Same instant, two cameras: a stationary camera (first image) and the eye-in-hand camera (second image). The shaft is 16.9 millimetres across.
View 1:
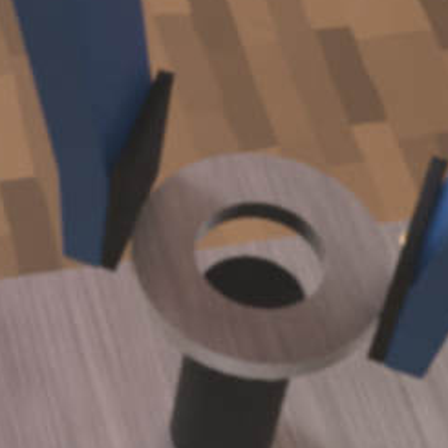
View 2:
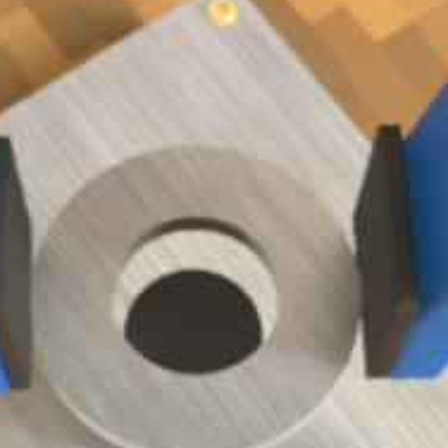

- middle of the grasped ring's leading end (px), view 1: (257, 270)
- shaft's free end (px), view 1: (251, 301)
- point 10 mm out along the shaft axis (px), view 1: (260, 262)
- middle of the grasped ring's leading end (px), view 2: (195, 306)
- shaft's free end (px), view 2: (193, 333)
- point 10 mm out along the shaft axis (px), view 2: (194, 305)
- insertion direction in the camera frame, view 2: [0.01, 0.36, 0.93]
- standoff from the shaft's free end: 8 mm
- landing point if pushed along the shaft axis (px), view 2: (194, 330)
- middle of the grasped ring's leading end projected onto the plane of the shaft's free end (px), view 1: (249, 303)
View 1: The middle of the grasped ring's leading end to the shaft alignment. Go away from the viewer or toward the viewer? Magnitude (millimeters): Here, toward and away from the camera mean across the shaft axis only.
0 mm
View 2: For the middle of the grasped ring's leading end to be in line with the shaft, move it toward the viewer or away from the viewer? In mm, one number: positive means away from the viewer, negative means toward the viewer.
0
